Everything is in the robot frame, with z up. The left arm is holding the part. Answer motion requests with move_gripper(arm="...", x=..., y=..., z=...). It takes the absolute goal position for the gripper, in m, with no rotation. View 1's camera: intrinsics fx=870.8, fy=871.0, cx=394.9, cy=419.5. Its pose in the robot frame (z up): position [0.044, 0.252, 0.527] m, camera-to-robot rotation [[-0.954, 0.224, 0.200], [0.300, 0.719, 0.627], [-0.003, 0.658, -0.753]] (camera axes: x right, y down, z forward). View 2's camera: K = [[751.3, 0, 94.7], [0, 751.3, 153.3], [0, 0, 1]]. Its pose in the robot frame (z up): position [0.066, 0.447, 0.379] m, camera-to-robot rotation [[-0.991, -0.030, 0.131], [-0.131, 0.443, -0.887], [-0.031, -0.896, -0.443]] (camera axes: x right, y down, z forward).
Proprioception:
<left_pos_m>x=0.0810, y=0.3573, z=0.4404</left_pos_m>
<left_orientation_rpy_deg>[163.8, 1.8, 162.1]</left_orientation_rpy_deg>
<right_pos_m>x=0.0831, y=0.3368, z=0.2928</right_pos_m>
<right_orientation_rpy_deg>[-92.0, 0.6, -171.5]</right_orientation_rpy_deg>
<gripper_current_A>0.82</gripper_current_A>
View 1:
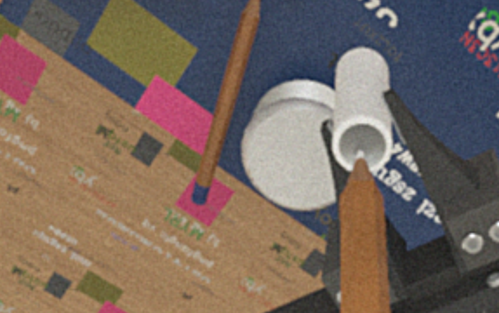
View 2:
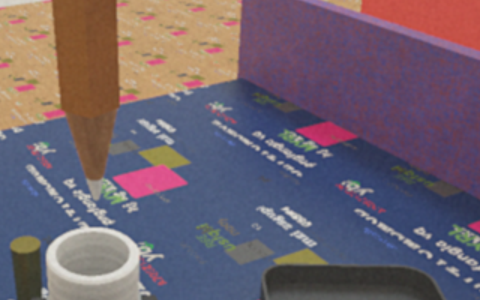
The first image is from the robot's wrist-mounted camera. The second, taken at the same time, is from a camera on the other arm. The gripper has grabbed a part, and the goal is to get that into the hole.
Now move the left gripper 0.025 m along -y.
move_gripper(arm="left", x=0.0810, y=0.3323, z=0.4404)
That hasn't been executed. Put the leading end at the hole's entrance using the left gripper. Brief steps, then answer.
Now at x=0.0810, y=0.3573, z=0.4404
Move by x=0.0006, y=0.0024, z=-0.0093
x: 0.0810 + 0.0006 = 0.0816
y: 0.3573 + 0.0024 = 0.3597
z: 0.4404 - 0.0093 = 0.4311
Answer: move_gripper(arm="left", x=0.0816, y=0.3597, z=0.4311)
